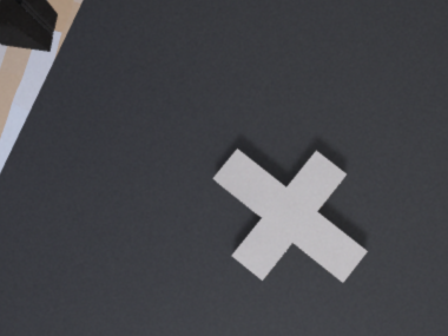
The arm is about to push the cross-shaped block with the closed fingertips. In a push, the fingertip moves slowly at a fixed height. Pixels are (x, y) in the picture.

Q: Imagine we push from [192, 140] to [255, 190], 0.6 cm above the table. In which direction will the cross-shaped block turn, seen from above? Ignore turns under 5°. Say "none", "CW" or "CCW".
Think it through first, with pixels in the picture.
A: In the picture, it goes mostly right.
The center of mass is at [289, 215].
The push's line passes through the center of mass.
Pushing right, through the center of mass, slides it with almost no turn.
Answer: none
